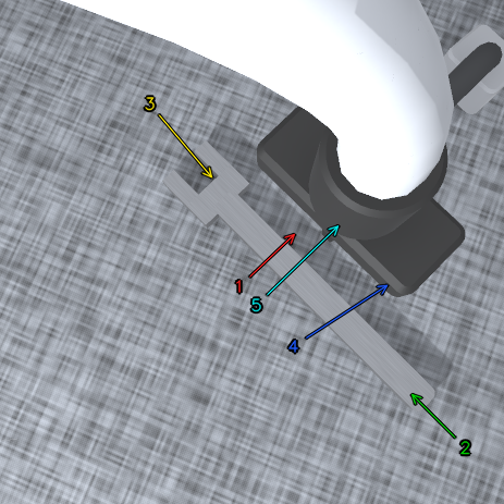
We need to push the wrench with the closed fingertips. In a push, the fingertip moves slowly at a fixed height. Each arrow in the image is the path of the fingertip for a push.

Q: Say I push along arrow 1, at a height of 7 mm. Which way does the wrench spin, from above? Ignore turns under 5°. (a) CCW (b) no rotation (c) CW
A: c
